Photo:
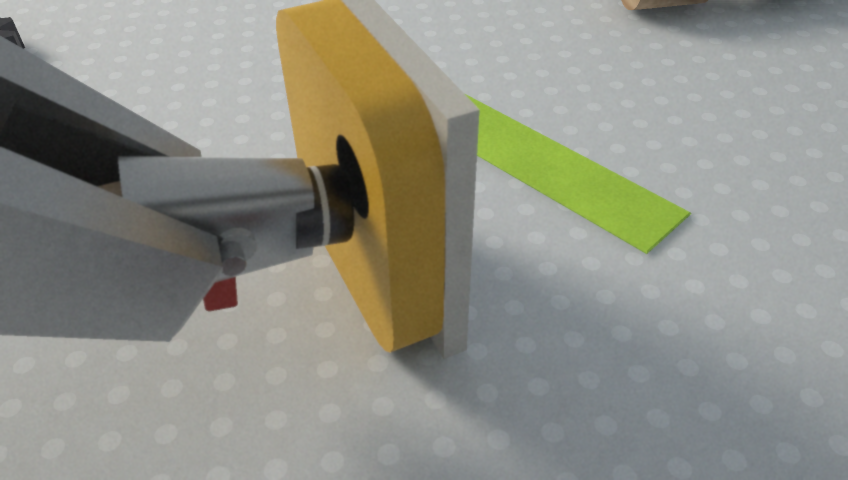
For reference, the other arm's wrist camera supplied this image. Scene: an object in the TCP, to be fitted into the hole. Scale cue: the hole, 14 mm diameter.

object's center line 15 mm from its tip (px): (256, 214)
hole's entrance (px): (352, 177)

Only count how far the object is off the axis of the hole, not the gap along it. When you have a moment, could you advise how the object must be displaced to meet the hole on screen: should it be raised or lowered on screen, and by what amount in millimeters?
Raised, 3.7 mm

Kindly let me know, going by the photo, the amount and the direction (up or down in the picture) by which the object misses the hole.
Down, 3.7 mm
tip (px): (343, 202)
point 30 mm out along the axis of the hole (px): (170, 232)

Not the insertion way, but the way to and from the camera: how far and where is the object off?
5.2 mm too far from the camera

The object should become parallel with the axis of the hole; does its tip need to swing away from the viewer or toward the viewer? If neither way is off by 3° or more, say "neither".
neither

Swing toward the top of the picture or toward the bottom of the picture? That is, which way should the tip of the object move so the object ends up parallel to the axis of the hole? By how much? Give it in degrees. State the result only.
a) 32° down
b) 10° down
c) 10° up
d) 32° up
c
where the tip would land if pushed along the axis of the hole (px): (351, 200)
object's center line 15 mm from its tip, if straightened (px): (259, 229)
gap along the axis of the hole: 1.5 mm
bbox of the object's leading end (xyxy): [333, 165, 354, 239]
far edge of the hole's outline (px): (343, 180)
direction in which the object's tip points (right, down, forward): [0.93, -0.15, 0.33]
